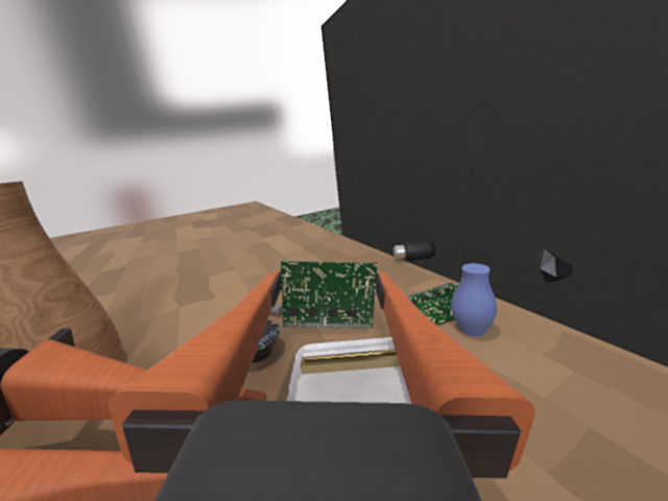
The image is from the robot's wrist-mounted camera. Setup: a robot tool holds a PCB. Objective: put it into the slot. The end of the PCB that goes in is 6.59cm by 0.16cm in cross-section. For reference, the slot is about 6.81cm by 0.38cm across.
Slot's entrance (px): (353, 356)
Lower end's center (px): (327, 327)
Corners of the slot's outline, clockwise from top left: (305, 359), (402, 350), (404, 354), (304, 362)
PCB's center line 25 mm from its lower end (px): (328, 297)
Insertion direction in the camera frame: [0.11, 0.94, 0.33]
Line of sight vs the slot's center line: 50.1°
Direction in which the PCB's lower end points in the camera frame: [-0.02, 0.95, 0.31]
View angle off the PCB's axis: 56.6°
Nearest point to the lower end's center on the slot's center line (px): (352, 341)
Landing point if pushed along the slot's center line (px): (329, 341)
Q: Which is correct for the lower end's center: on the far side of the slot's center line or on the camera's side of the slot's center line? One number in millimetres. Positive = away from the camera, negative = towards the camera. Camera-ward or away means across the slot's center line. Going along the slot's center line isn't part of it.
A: 19.6
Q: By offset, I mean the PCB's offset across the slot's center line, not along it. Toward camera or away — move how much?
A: 19.6 mm toward the camera.
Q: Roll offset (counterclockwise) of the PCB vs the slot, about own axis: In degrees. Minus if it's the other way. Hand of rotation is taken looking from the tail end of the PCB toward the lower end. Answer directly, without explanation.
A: 0.7
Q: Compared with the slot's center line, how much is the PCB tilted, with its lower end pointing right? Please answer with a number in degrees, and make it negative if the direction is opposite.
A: -7.8
